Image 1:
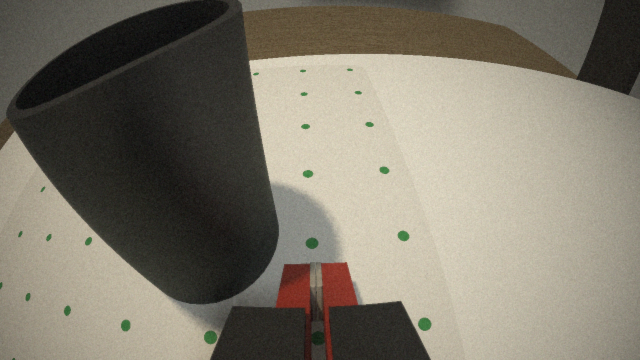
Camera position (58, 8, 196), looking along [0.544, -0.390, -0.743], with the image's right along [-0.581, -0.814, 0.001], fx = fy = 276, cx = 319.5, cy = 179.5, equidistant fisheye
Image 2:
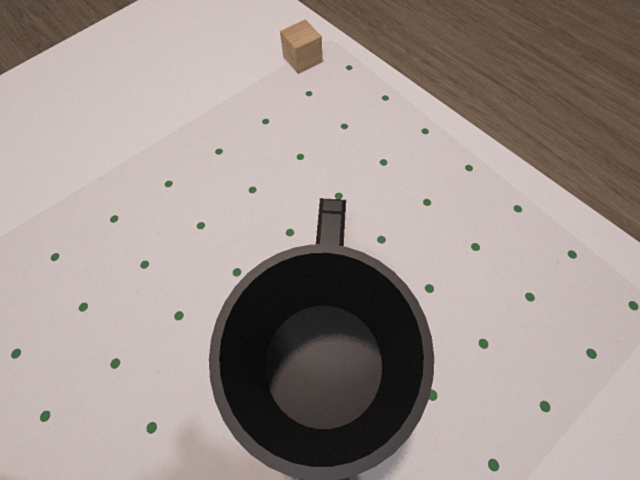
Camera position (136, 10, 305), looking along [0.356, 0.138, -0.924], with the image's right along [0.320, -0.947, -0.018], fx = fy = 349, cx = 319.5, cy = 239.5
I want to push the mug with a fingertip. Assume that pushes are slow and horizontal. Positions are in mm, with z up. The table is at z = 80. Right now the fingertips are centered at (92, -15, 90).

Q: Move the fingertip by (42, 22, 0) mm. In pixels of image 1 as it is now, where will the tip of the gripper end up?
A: (223, 231)

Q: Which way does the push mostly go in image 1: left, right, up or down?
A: left

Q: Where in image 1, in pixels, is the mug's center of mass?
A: (166, 166)

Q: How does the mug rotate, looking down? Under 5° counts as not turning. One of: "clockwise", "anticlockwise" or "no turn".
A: no turn
